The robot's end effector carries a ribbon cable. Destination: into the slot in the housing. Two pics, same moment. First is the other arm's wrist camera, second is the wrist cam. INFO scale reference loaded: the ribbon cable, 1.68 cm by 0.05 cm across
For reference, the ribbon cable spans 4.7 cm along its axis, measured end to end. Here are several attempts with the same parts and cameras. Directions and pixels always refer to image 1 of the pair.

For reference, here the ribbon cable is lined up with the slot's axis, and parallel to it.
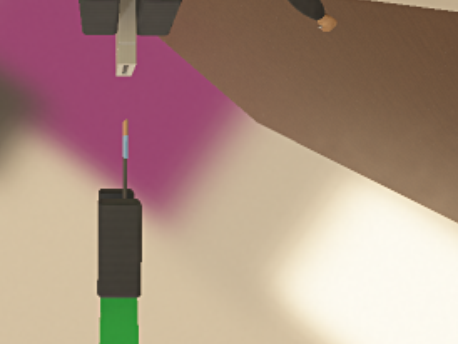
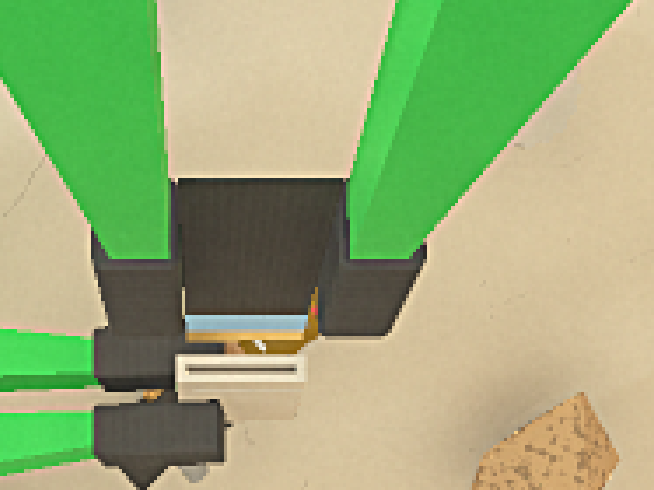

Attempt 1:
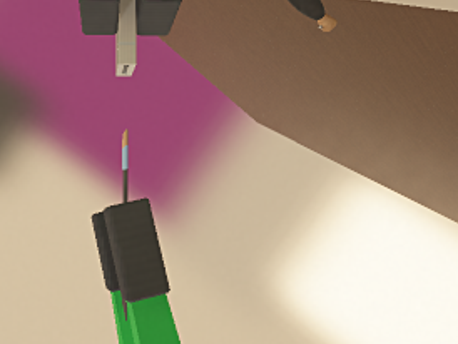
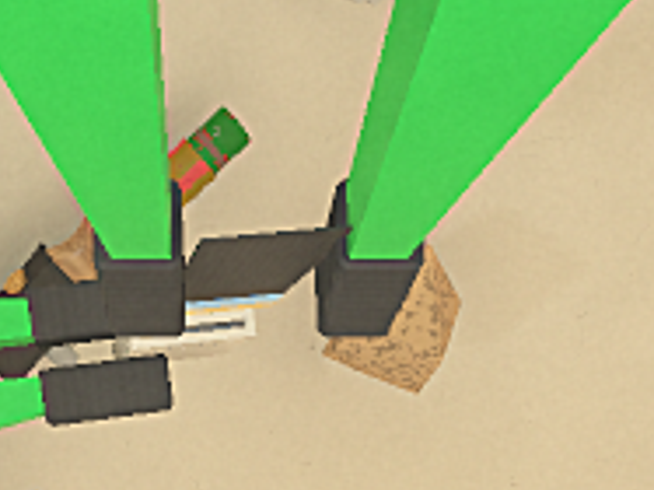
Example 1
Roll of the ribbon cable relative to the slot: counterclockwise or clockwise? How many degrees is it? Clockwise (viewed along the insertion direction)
clockwise, 0.8°
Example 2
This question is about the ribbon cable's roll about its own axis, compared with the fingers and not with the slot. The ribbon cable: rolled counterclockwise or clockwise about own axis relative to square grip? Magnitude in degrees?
counterclockwise, 7.0°
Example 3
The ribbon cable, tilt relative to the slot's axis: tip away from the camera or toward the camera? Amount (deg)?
away, 3.6°
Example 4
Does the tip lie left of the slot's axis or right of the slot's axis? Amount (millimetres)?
0.0 mm
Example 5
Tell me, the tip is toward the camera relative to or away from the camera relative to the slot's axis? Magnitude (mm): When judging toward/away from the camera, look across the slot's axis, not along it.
toward, 0.2 mm
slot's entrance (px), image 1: [125, 70]
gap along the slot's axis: 16.7 mm

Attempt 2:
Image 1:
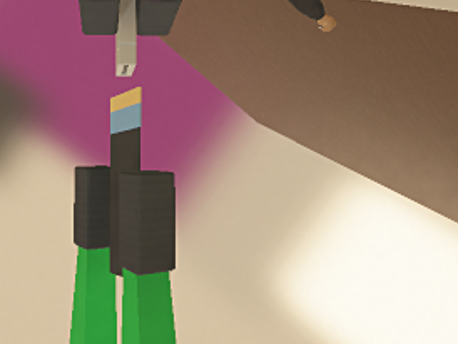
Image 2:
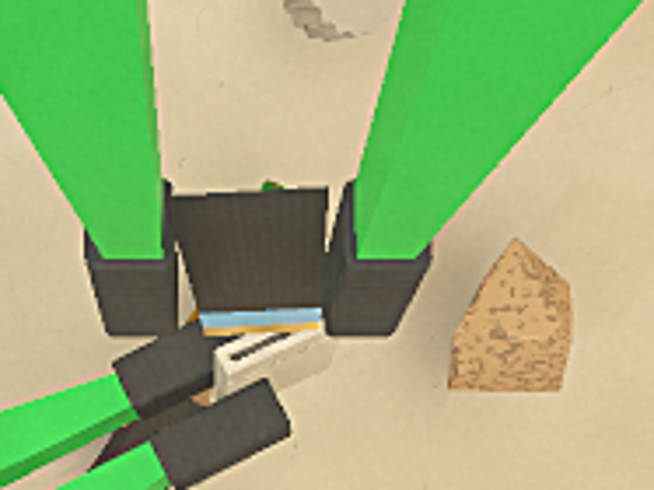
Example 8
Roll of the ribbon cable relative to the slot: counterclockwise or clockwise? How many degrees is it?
clockwise, 24.3°
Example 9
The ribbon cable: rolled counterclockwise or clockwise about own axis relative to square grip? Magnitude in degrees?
counterclockwise, 1.3°
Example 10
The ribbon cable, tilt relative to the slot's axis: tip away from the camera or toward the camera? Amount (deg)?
away, 5.9°
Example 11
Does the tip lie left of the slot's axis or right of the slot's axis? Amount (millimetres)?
left, 0.2 mm
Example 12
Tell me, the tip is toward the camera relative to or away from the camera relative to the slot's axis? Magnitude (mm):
toward, 3.9 mm
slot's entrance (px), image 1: [125, 70]
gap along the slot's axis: 6.6 mm

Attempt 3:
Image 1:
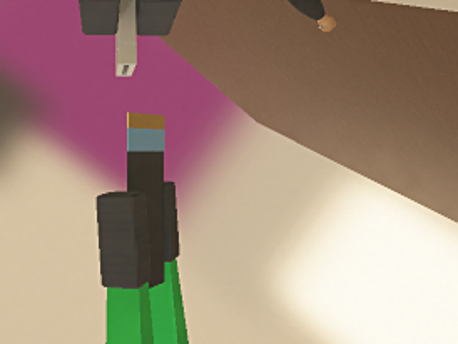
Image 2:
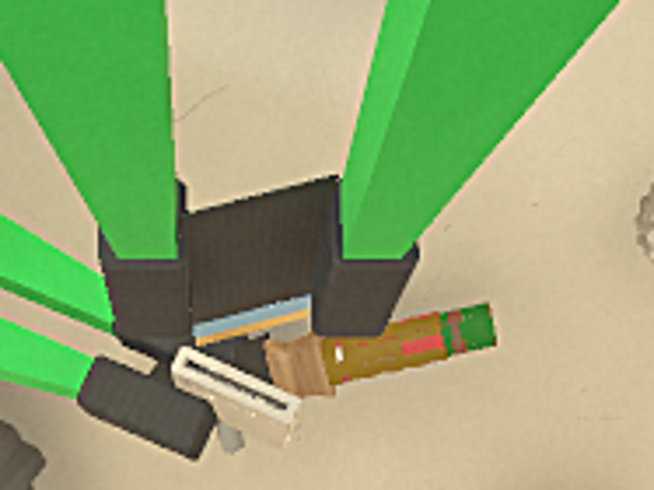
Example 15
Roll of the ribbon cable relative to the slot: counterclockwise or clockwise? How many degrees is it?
counterclockwise, 40.3°
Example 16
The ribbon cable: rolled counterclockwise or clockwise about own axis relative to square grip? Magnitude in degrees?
counterclockwise, 14.6°
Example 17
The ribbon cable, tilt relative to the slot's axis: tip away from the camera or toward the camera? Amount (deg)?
0.0°
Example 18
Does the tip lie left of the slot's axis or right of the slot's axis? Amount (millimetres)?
right, 5.8 mm
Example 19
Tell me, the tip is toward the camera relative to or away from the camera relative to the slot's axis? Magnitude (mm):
away, 0.2 mm
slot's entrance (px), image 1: [125, 70]
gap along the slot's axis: 11.8 mm

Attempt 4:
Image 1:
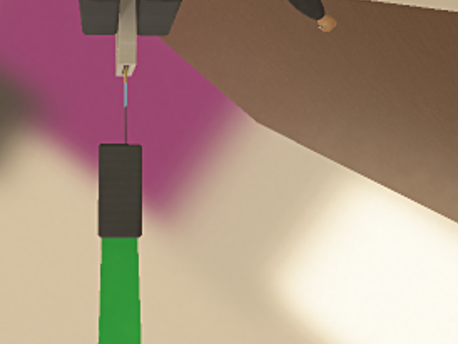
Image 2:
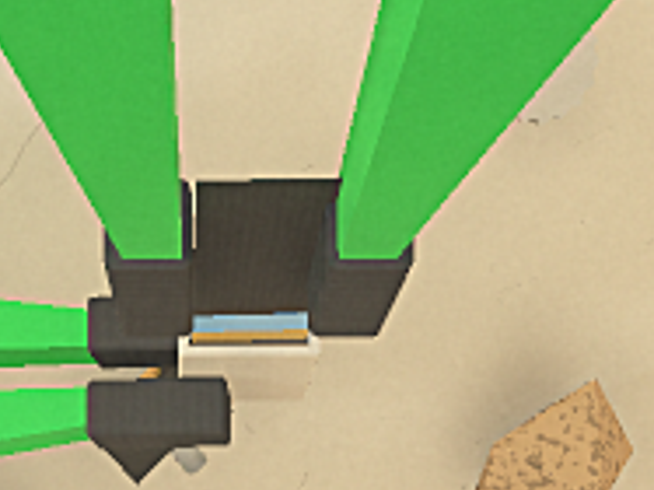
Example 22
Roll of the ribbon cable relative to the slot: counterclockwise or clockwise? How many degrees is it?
counterclockwise, 2.1°
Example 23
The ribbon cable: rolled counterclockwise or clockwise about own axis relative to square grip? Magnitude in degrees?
counterclockwise, 2.1°
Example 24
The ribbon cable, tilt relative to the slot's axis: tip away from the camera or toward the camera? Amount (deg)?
toward, 0.7°
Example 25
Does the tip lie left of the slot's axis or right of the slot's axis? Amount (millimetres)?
right, 0.1 mm
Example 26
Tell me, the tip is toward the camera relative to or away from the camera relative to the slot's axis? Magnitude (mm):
away, 0.1 mm
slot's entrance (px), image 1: [125, 70]
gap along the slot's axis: 0.3 mm

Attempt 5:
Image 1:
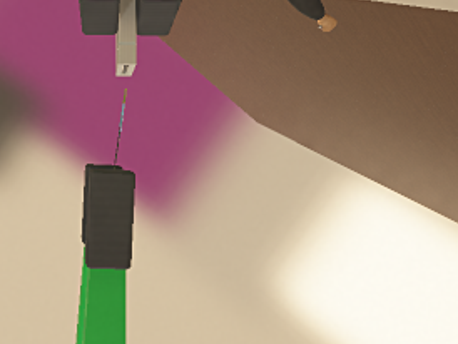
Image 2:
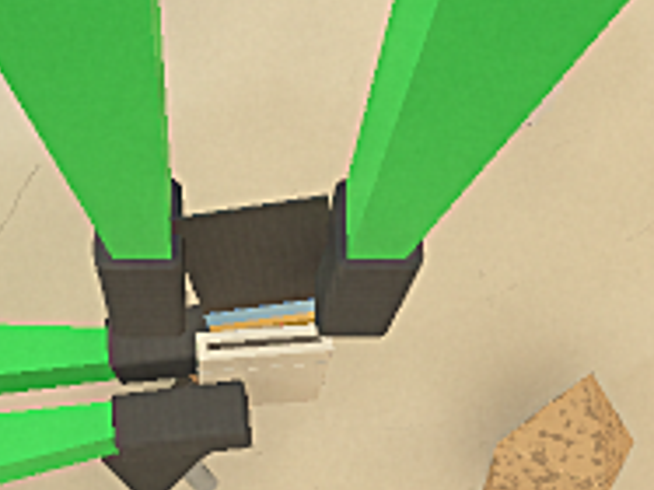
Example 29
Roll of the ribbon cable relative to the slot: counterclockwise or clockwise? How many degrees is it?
counterclockwise, 1.7°
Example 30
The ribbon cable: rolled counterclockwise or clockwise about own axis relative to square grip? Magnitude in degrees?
counterclockwise, 6.5°
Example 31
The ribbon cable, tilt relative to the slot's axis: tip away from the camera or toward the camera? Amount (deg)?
away, 7.2°
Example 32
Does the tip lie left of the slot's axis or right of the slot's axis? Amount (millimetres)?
0.0 mm
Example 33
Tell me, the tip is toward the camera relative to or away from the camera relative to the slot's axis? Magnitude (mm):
away, 0.1 mm
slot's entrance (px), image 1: [125, 70]
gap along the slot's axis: 6.9 mm
